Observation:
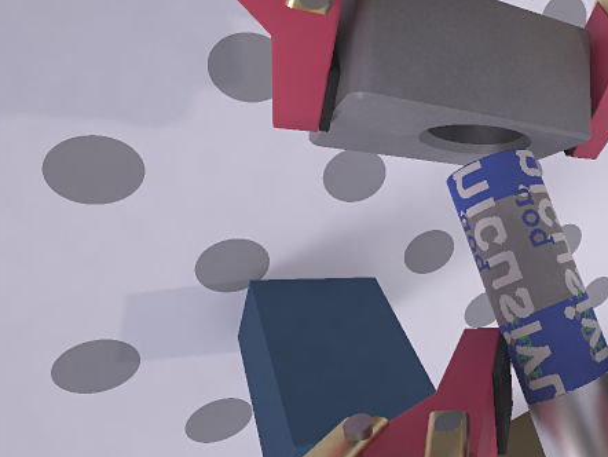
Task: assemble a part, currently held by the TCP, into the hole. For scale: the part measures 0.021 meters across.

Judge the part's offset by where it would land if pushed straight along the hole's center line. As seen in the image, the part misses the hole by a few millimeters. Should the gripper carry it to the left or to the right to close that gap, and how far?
To the left, 3.3 mm
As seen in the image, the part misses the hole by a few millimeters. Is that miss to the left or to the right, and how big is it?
To the right, 3.3 mm
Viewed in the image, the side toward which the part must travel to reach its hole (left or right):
Left
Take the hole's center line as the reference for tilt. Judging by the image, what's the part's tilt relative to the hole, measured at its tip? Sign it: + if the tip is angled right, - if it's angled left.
-21°
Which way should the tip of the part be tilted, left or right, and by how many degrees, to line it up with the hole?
Right, 21 degrees
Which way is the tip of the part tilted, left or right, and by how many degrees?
Left, 21 degrees
